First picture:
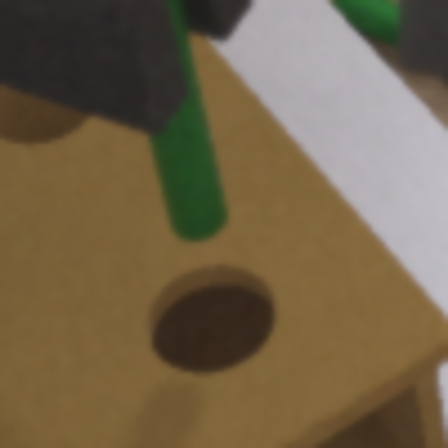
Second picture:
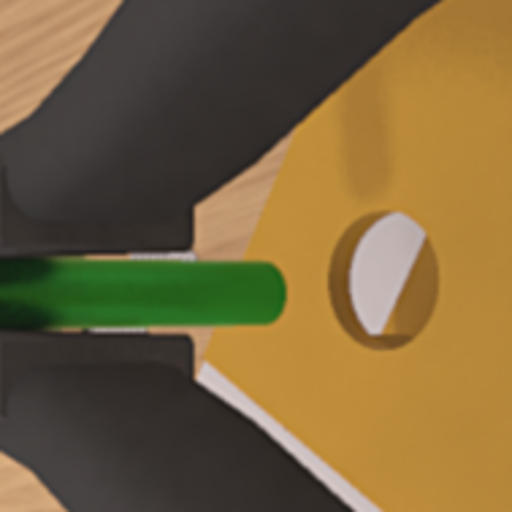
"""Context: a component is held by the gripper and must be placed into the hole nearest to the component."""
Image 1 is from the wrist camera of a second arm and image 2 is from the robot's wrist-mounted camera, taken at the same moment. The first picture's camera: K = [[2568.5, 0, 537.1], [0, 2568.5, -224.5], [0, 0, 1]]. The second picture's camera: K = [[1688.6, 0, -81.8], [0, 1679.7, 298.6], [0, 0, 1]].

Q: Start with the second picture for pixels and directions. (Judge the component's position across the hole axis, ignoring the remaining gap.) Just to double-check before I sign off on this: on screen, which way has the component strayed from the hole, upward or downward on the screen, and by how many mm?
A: Downward, 1 mm
